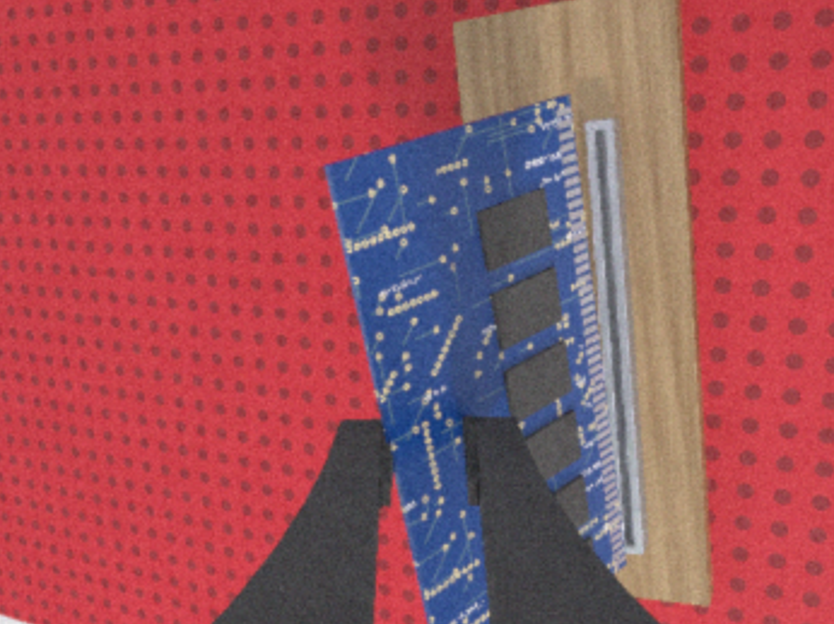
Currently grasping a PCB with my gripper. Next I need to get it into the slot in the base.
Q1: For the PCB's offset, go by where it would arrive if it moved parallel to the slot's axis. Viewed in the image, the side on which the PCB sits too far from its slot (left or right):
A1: Right
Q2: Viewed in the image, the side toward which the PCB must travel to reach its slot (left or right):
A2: Left
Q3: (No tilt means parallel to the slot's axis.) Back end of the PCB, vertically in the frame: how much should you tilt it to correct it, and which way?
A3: 13°, up
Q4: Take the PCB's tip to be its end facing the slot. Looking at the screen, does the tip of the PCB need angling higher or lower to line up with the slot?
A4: Lower
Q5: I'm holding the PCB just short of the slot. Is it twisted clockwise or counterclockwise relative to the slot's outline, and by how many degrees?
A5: Clockwise, 3 degrees.
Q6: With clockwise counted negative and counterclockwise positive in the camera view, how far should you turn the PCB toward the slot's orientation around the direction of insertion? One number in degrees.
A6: +3°
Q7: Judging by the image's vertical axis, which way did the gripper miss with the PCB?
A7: Up
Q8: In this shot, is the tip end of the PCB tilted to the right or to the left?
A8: It's tilted to the right.
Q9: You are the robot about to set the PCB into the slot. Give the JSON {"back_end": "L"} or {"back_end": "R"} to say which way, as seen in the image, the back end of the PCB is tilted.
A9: {"back_end": "L"}
